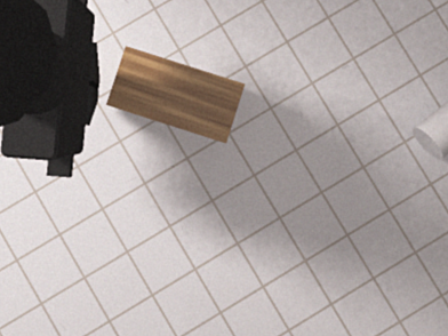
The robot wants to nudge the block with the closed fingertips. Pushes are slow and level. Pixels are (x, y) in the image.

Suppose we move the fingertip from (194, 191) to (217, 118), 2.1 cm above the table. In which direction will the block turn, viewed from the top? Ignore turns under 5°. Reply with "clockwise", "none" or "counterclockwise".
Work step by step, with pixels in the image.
In the image, it goes mostly up.
The center of mass is at (177, 95).
The push's line passes right of the center of mass.
Pushing up, right of the center of mass, turns it counterclockwise.
Answer: counterclockwise
